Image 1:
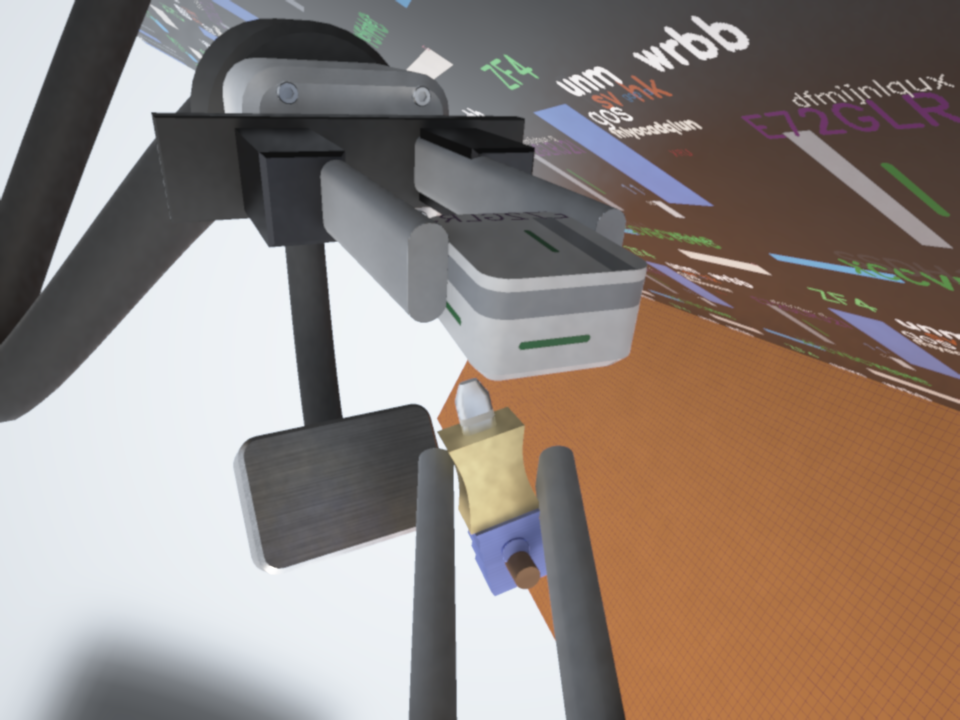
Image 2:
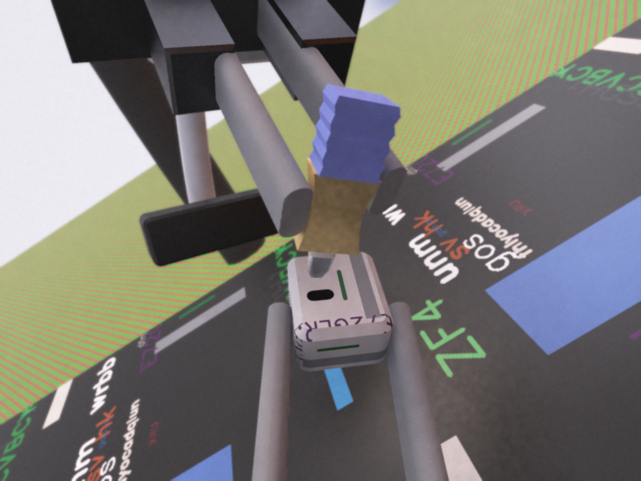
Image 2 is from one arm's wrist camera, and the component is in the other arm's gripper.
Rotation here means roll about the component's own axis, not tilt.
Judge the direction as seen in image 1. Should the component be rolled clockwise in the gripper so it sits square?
Yes
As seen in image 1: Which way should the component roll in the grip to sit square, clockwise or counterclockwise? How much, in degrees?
15° clockwise
